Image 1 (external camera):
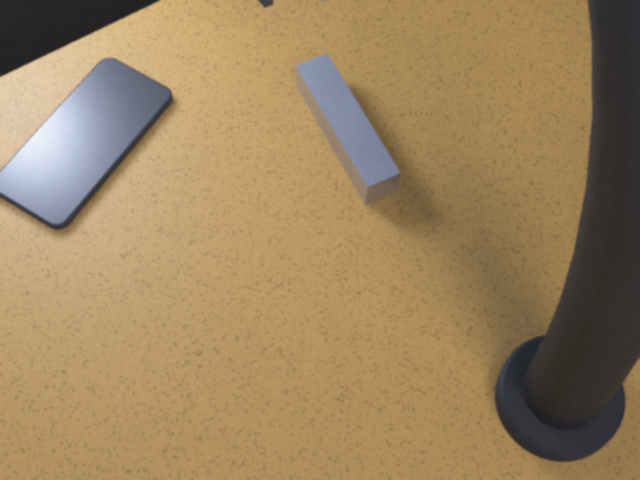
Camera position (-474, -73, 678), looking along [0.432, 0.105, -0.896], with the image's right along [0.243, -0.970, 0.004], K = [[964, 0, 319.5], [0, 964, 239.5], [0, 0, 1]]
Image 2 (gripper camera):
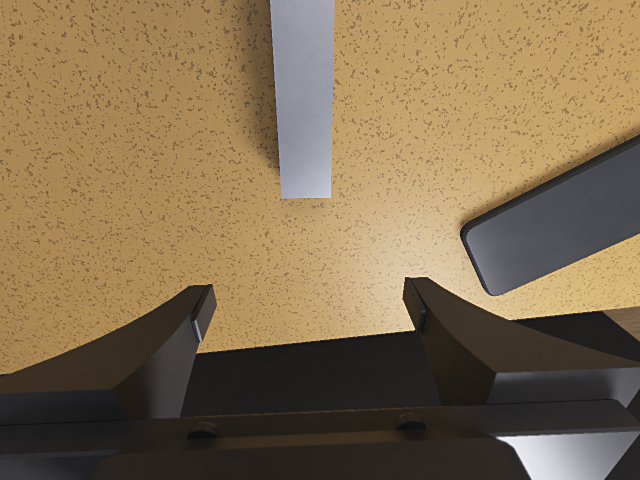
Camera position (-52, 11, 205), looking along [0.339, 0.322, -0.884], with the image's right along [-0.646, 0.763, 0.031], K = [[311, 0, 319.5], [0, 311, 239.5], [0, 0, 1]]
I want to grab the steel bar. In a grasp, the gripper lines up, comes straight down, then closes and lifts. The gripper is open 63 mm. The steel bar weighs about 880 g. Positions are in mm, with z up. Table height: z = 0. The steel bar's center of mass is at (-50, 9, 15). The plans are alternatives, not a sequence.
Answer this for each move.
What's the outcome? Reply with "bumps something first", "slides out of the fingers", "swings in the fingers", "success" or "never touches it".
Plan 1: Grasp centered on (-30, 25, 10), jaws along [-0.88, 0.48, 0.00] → swings in the fingers
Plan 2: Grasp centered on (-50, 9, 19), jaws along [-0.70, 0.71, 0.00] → success
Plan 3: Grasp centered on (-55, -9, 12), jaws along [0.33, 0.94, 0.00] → bumps something first
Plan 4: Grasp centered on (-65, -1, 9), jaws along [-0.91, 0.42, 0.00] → swings in the fingers
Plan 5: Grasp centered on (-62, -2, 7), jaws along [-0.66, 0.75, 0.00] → success
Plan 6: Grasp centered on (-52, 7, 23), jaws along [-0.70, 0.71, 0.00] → success
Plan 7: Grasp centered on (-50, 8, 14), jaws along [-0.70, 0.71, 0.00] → success
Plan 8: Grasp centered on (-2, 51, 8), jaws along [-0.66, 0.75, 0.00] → swings in the fingers
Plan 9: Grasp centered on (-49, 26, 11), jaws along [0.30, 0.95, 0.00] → bumps something first
